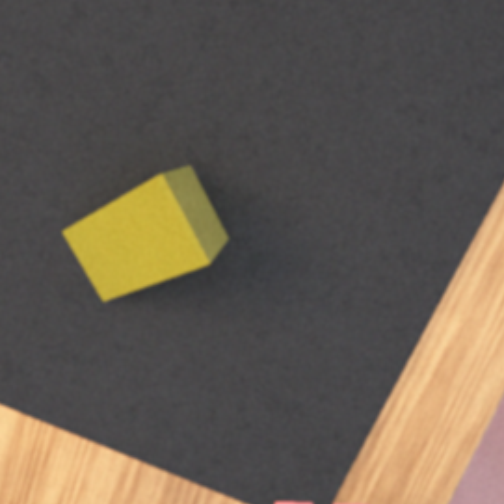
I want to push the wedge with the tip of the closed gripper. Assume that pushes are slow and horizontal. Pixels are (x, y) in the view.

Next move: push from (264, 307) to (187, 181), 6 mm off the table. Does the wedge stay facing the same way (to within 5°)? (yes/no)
no

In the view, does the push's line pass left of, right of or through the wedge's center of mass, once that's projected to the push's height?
Right of it

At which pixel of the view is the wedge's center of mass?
(154, 231)
